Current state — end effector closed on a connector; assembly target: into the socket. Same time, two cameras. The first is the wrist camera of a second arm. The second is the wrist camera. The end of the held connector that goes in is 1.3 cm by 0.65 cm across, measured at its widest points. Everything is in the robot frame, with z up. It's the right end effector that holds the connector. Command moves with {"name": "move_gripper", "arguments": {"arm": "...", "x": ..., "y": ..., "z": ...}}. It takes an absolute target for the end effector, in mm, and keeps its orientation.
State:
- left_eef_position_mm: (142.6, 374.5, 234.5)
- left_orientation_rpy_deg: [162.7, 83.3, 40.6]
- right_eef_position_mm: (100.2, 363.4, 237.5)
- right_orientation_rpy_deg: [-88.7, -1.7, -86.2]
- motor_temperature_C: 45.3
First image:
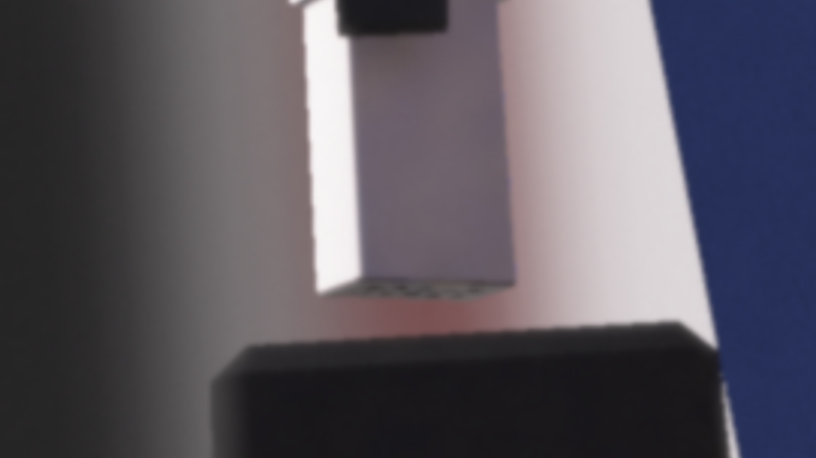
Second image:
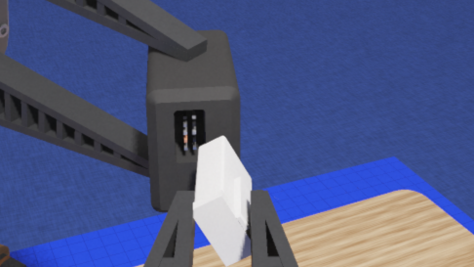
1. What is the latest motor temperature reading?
45.3 C
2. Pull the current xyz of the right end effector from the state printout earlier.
(100.2, 363.4, 237.5)
